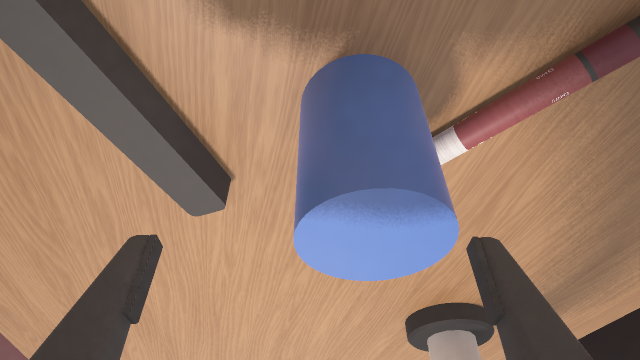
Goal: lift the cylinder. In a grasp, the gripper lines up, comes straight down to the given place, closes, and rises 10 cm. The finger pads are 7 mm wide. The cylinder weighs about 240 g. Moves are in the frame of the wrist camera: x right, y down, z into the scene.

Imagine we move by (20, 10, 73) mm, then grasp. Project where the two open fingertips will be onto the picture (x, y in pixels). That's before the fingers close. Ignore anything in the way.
(263, 237) and (451, 238)

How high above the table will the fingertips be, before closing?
62 mm

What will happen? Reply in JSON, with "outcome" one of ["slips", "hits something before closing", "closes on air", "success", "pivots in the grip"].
{"outcome": "slips"}

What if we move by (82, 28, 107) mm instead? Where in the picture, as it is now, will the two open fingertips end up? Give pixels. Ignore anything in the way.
(377, 258) and (536, 259)

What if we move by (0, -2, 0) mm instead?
(160, 232) and (468, 234)

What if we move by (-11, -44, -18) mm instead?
(88, 78) and (452, 82)

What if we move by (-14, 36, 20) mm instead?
(143, 333) and (406, 334)

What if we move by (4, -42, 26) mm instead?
(200, 116) and (450, 118)

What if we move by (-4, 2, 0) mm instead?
(147, 246) and (455, 248)

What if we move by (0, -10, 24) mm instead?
(188, 201) and (442, 203)
